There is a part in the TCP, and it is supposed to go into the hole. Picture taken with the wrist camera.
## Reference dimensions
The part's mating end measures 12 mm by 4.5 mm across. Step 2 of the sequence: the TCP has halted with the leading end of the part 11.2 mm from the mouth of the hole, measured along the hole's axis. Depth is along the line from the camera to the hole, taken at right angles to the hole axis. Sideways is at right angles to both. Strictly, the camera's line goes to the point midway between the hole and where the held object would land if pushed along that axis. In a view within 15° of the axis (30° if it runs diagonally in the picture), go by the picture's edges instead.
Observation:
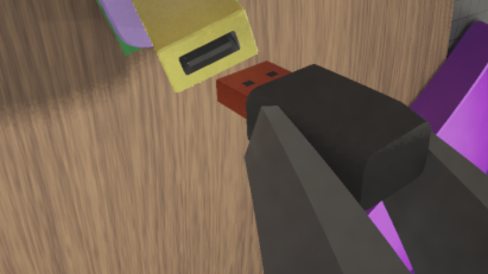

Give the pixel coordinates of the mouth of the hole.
[210, 53]
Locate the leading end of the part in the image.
[242, 80]
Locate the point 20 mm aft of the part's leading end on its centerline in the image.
[314, 119]
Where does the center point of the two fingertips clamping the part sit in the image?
[317, 124]
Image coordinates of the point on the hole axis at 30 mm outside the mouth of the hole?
[268, 154]
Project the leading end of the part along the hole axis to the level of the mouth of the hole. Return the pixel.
[221, 48]
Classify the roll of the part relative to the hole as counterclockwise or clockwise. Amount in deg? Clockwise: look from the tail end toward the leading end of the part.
18 degrees clockwise
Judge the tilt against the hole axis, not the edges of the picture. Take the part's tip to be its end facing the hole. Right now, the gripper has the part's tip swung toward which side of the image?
Left
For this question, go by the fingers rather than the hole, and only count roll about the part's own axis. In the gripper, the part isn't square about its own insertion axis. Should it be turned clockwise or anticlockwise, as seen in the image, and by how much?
clockwise, 13°
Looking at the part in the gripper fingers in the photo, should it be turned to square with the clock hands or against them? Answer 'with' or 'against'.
with
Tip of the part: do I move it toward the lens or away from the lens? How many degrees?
Toward the lens, 5°
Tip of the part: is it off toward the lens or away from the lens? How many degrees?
Away from the lens, 5°
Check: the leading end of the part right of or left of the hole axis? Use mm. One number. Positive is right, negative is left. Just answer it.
+3
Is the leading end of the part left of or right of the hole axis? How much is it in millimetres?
3 mm right
